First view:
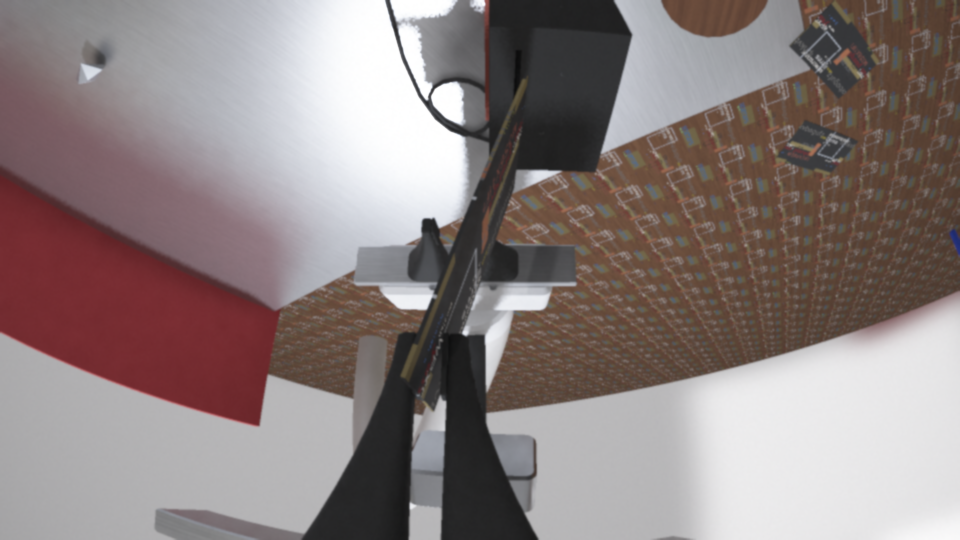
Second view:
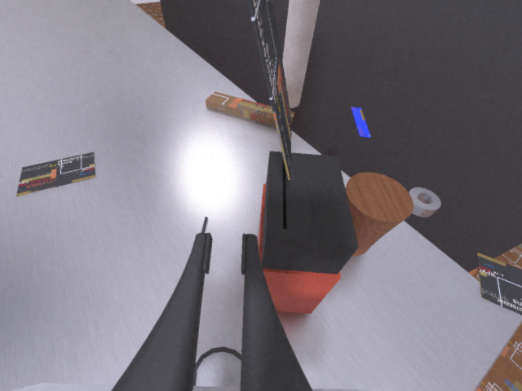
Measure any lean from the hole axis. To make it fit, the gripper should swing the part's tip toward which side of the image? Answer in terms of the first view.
Left
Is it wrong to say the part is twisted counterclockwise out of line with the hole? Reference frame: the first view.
Yes
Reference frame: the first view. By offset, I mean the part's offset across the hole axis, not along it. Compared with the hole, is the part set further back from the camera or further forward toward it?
Further forward
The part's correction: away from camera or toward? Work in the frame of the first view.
Away from the camera.
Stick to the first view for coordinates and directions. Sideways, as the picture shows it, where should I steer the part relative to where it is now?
Further left
